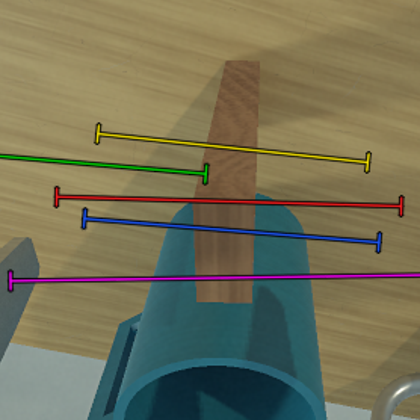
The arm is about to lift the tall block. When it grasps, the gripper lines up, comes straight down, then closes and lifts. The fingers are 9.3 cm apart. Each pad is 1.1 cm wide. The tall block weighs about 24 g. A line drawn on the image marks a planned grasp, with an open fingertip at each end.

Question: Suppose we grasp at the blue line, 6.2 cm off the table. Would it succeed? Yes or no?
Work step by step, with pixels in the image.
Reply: Open fingertips: (84, 218) and (379, 242)
Way in: clear.
The fingers overlap it by 3.3 cm from their tips.
Width at the pads: 1.3 cm
Once gripped, the pads press on it head-on.
Weight: about 24 g
Center of mass: (235, 152), 1.5 cm horizontally from the middle of where it's gripped
The pads can hold that.
Answer: Yes
